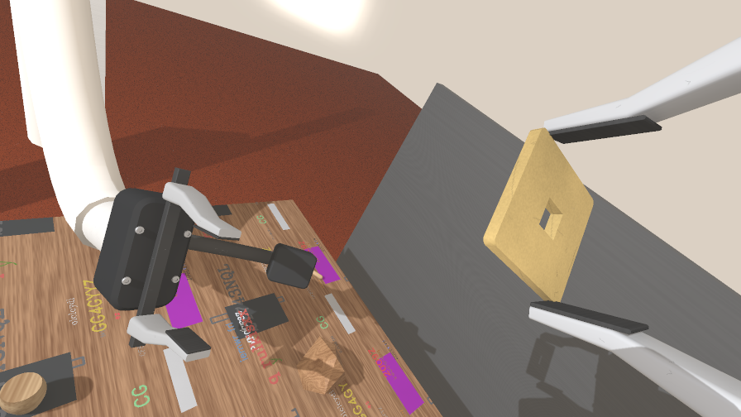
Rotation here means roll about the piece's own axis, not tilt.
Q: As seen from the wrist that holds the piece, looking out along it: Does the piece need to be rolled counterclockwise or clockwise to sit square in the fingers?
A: Counterclockwise
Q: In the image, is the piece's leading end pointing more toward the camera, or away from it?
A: Away
